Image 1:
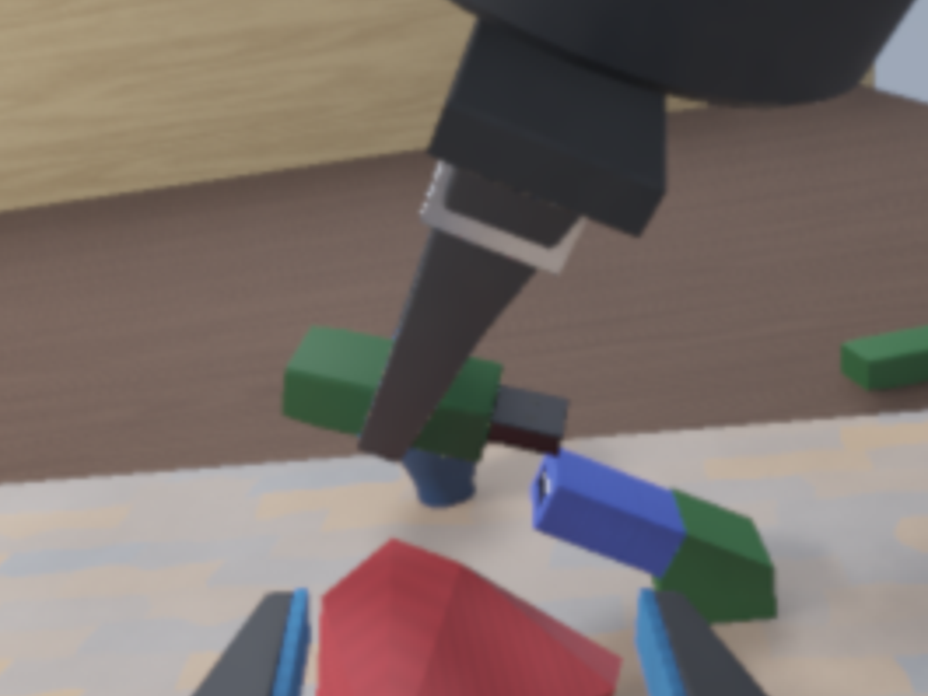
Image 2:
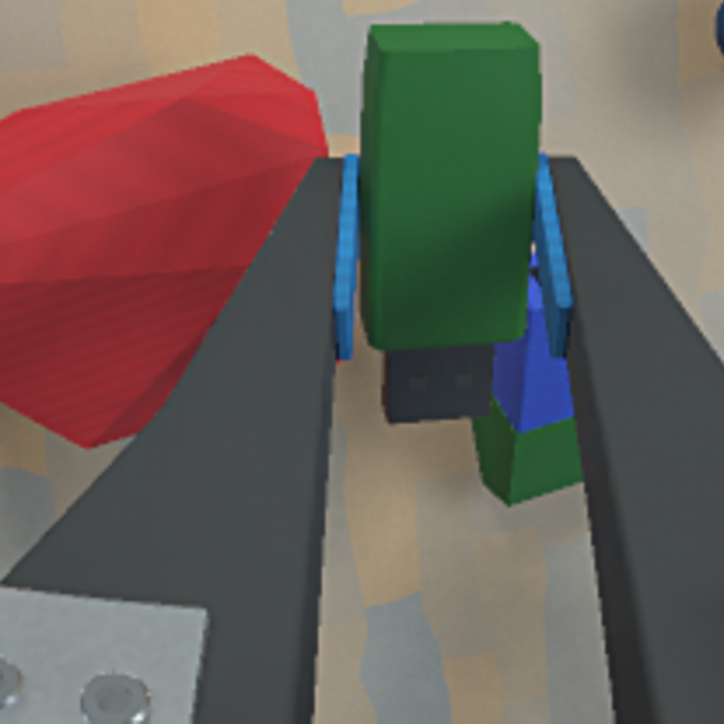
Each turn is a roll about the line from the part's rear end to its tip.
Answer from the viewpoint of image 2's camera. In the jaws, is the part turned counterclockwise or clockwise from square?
Counterclockwise
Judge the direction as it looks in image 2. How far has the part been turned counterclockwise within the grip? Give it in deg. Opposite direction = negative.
10
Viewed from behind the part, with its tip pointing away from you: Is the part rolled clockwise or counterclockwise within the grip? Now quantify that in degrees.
10° counterclockwise
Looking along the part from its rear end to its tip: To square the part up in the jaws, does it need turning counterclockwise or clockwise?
Clockwise
